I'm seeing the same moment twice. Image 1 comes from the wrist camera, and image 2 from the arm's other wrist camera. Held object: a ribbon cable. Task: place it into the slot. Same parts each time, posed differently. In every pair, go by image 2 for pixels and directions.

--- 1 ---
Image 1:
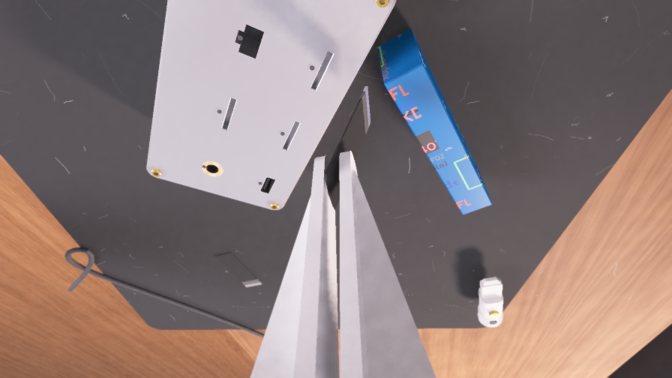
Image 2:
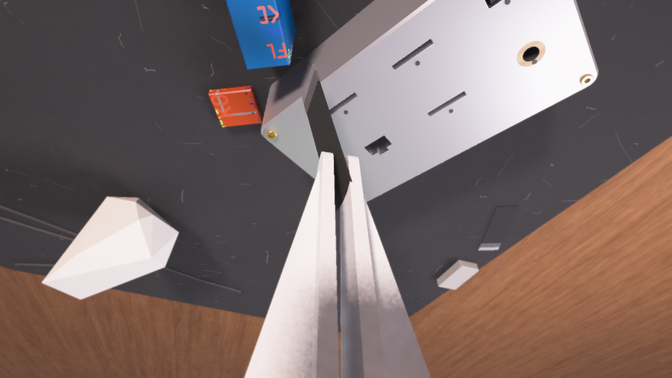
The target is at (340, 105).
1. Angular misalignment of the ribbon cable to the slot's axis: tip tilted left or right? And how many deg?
13.6° left
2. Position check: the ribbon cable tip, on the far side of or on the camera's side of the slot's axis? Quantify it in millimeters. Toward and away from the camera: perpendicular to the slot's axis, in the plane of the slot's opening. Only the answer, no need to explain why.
17 mm to the camera's side
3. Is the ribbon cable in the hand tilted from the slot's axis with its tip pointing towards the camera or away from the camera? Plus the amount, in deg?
9.9° towards
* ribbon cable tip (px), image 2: (308, 81)

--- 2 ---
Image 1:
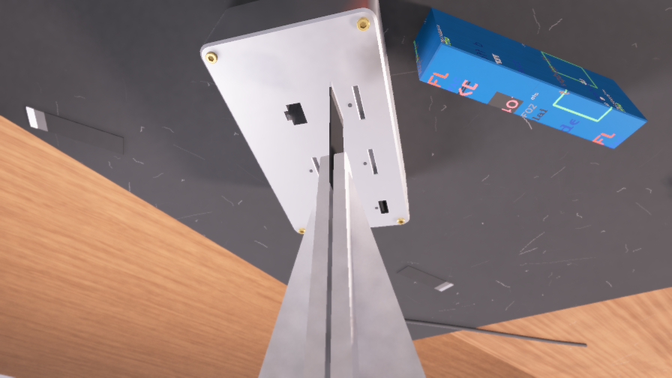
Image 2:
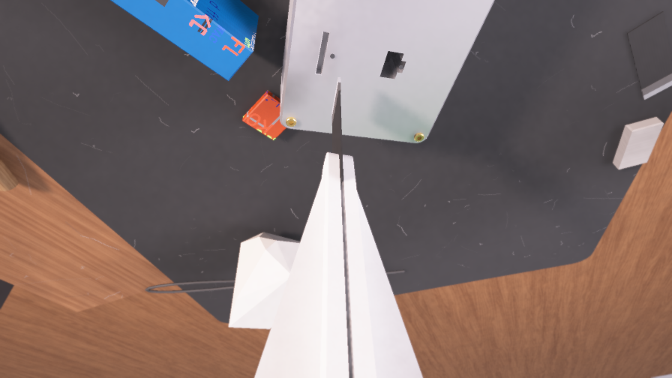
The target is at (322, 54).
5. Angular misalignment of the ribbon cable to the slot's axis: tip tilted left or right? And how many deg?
4.0° right
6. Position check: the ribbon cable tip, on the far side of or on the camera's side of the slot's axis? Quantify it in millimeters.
13 mm to the far side
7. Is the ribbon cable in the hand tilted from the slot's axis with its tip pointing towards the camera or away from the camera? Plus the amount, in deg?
1.3° away
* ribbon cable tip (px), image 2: (336, 95)

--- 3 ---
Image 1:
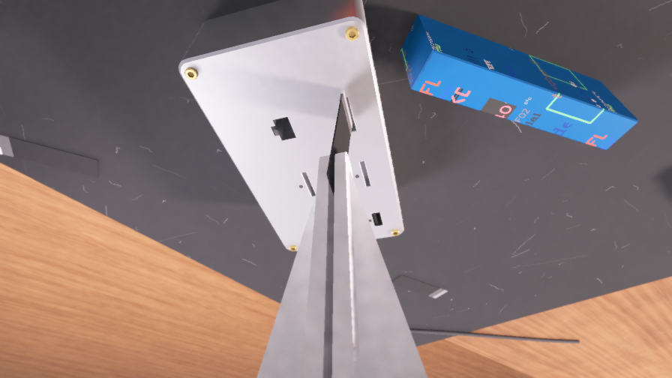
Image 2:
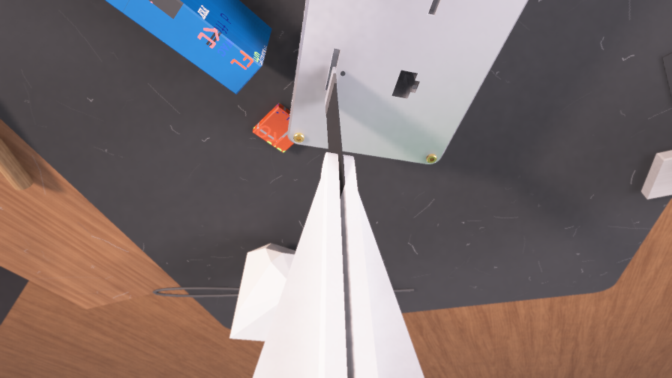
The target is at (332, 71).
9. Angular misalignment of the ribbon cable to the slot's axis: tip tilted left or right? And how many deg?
2.8° left
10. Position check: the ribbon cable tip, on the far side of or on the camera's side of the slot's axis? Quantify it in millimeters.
5 mm to the far side
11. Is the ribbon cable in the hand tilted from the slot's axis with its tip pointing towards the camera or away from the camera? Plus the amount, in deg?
7.7° towards
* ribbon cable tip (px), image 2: (329, 84)

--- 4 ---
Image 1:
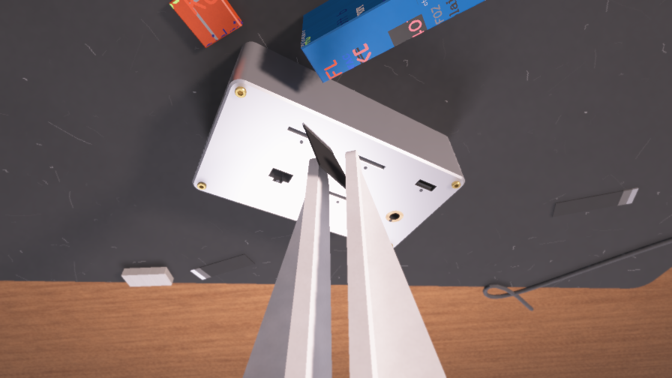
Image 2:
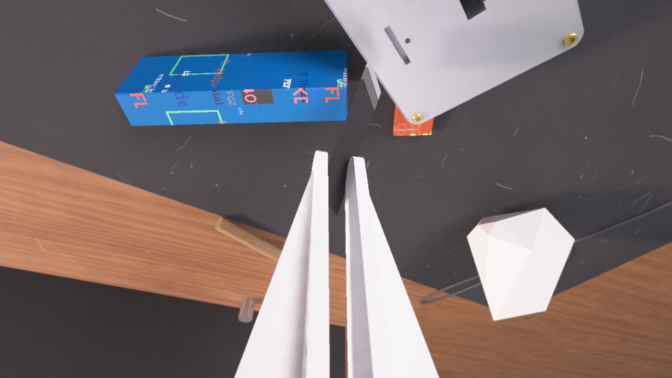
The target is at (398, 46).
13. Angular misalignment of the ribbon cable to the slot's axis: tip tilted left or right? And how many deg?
20.7° right
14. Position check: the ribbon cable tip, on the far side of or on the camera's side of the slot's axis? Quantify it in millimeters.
4 mm to the far side
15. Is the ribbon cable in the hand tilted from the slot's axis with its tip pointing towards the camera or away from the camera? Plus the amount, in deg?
12.3° towards
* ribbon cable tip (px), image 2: (374, 76)

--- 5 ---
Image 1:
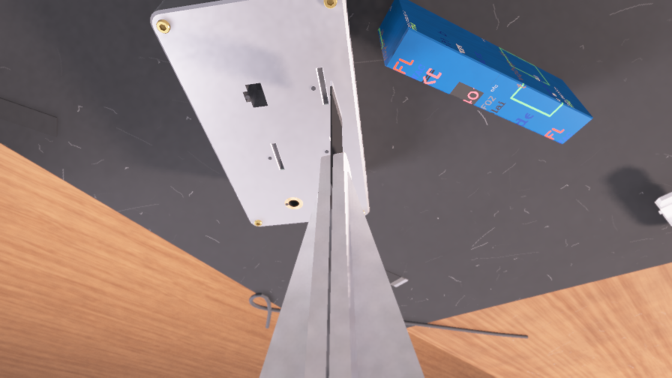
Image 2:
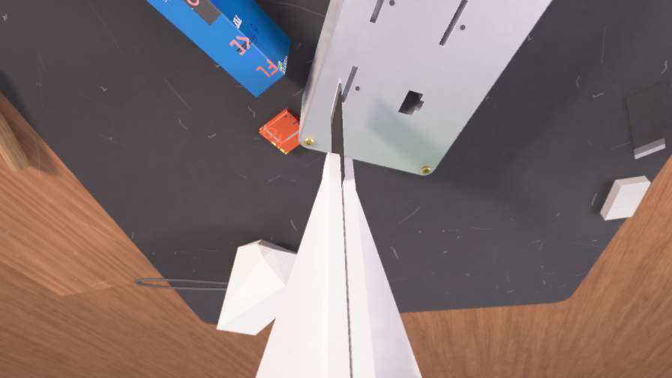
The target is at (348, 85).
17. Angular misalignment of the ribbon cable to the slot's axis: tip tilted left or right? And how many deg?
0.0°
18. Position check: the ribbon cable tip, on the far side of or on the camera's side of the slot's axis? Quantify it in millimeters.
2 mm to the camera's side
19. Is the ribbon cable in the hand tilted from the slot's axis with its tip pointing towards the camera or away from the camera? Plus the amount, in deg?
0.0°
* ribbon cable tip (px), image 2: (335, 96)
